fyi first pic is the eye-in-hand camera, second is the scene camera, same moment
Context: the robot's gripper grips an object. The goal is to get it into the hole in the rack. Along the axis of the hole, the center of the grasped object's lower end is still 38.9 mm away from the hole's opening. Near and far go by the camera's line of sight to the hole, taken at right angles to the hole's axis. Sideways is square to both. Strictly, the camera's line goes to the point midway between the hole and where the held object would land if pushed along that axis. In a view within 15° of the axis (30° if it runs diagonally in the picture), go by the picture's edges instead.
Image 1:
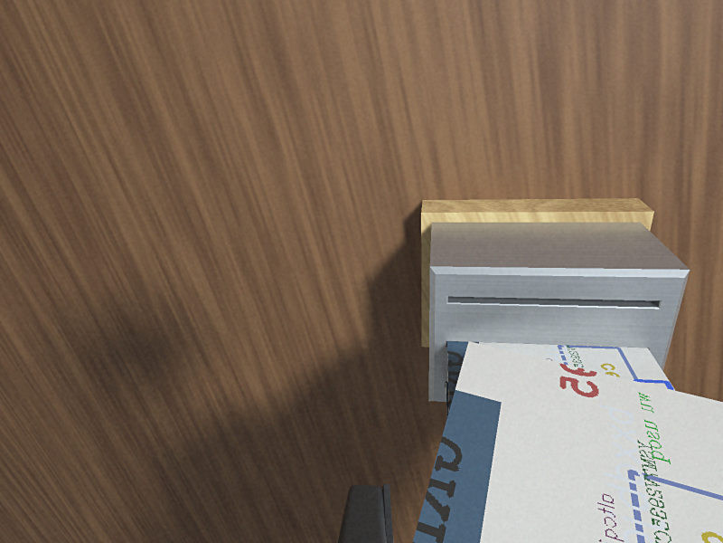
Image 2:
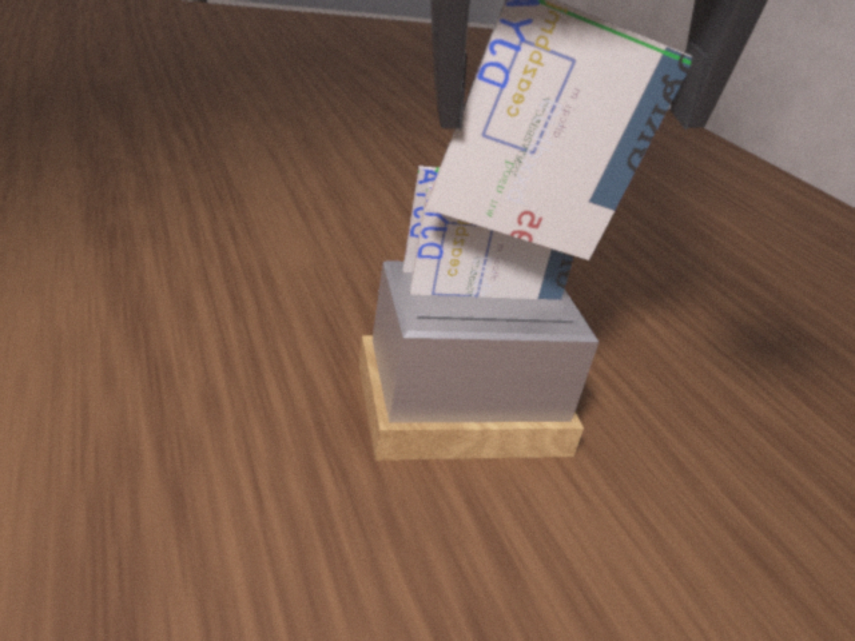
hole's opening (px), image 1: (550, 302)
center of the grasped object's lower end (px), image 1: (595, 374)
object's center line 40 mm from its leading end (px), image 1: (607, 496)
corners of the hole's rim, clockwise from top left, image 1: (449, 297), (658, 301), (657, 307), (449, 303)
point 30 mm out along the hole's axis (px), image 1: (571, 353)
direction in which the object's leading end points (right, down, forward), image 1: [0.34, -0.44, 0.83]
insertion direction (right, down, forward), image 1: [0.14, -0.44, 0.89]
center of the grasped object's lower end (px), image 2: (509, 234)
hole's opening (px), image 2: (498, 319)
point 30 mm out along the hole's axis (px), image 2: (514, 255)
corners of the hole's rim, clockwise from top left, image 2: (418, 315), (573, 319), (575, 323), (419, 318)
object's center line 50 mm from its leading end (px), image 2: (565, 110)
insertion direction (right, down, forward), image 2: [-0.15, 0.83, 0.53]
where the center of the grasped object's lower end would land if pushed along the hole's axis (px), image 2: (488, 318)
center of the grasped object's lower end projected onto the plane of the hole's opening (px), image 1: (563, 303)
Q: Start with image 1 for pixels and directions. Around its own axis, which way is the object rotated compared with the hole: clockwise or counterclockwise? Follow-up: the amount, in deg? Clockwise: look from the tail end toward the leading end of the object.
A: clockwise, 6°
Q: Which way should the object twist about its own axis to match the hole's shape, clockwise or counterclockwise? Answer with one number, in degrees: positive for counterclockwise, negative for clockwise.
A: 6
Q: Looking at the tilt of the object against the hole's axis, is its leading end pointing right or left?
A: right
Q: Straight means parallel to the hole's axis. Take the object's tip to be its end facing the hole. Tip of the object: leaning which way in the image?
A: Right
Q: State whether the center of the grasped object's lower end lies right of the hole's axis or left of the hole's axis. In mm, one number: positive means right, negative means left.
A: 3.7
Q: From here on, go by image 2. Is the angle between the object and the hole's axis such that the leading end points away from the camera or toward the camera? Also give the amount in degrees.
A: toward, 5°
